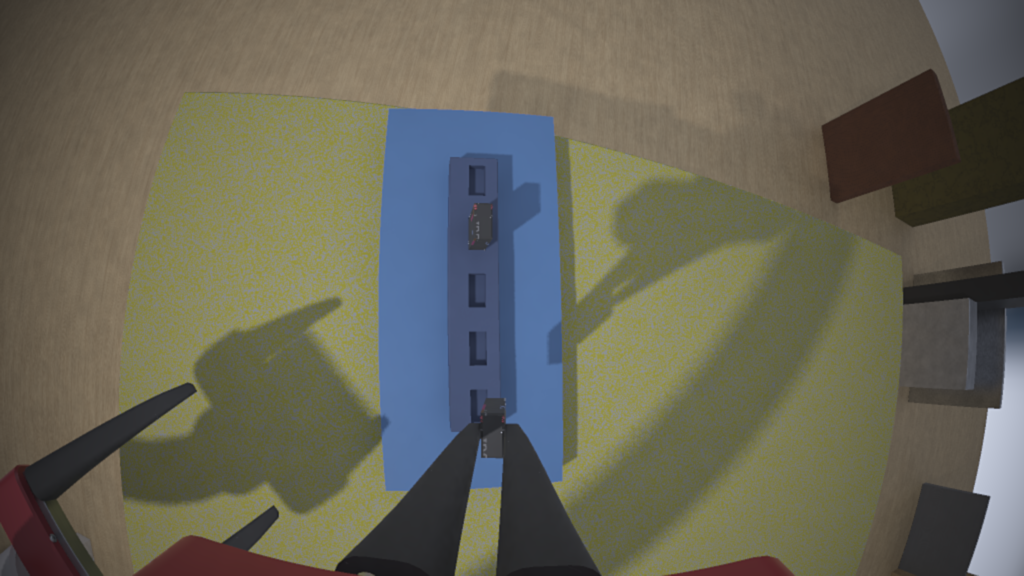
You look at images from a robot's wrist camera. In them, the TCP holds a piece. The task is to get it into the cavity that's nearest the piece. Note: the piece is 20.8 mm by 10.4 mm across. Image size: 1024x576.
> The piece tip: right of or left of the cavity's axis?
Right

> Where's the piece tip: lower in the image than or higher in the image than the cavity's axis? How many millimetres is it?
Higher, 2 mm

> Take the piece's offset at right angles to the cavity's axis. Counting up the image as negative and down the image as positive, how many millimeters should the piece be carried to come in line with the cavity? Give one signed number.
+2 mm

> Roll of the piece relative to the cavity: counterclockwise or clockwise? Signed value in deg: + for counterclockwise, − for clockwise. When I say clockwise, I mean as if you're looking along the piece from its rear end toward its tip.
-1

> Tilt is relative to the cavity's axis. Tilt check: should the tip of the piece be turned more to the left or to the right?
left

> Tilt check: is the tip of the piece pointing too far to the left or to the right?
right
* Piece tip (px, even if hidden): (495, 416)
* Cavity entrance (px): (479, 406)
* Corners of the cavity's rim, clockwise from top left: (470, 389), (487, 389), (488, 422), (470, 422)
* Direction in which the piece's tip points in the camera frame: [0.00, 0.09, 1.00]

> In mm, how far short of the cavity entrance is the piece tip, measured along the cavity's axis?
Unclear from nearly end-on: probably 39 to 67 mm. A look from the side would settle it.
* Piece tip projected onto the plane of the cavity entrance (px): (485, 402)
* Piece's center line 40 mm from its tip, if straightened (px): (509, 434)
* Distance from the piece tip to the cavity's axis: 4 mm
